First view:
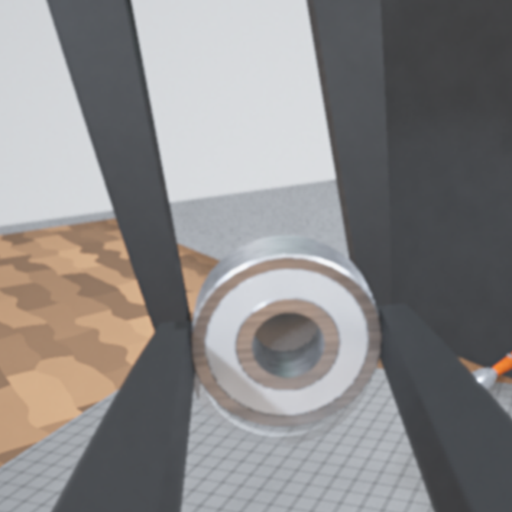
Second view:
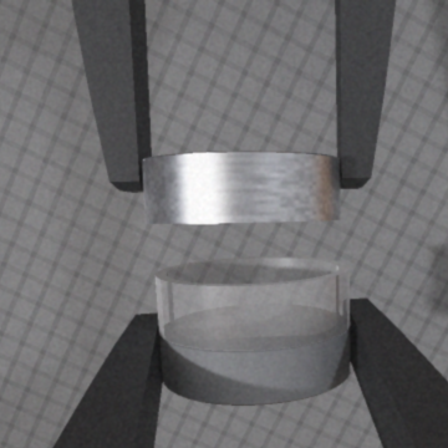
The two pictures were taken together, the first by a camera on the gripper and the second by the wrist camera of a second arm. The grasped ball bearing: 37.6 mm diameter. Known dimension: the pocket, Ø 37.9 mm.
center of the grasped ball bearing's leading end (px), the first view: (285, 320)
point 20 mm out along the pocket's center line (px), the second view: (249, 177)
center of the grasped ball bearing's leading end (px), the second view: (244, 221)
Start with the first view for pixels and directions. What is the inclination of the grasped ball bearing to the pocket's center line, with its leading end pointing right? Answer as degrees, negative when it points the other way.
1
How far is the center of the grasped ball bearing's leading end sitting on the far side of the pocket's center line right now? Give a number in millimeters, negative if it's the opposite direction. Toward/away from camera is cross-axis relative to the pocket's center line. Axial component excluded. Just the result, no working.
-15.1
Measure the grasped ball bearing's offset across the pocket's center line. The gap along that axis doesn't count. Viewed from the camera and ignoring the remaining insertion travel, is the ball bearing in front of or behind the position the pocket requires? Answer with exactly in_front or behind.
in_front
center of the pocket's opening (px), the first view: (284, 363)
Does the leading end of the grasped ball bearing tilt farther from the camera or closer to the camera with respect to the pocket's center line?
closer
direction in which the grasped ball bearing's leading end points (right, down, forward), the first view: [-0.16, -0.36, 0.92]
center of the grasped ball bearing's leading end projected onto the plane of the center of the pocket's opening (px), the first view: (281, 301)
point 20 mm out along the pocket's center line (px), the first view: (289, 403)
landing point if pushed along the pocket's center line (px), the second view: (247, 280)
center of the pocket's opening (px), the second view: (253, 269)
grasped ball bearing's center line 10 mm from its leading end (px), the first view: (287, 341)
